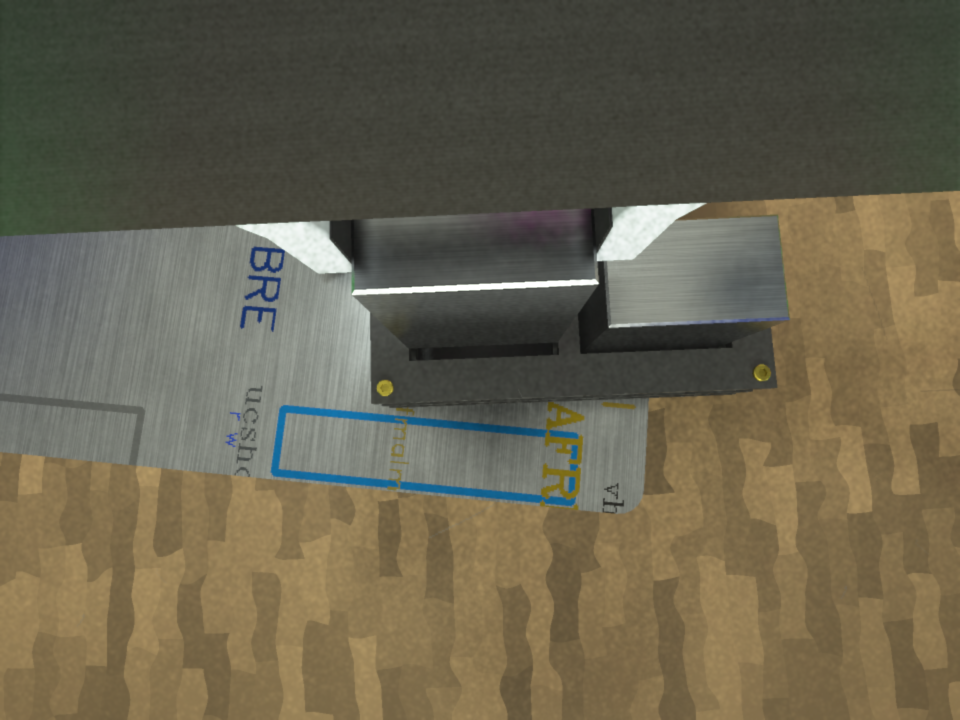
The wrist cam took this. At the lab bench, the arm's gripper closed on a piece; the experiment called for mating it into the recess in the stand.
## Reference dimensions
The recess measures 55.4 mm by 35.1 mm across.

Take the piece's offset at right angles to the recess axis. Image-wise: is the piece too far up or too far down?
Too far up

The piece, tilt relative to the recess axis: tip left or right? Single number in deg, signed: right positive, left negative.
0.0
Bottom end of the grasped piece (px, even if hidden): (481, 301)
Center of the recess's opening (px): (482, 311)
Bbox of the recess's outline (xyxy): [407, 262, 559, 361]
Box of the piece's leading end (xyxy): [409, 256, 555, 346]
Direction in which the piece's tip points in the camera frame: [0.03, 0.13, 0.99]
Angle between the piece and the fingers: 0.2°

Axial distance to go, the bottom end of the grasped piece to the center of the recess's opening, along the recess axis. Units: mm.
Can't tell exactly from nearly end-on: probably 0 to 19 mm. A side view would settle it.
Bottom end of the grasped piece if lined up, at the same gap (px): (481, 304)
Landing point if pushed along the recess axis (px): (481, 308)
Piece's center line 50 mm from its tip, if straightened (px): (476, 259)
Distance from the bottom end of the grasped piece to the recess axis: 1.2 mm
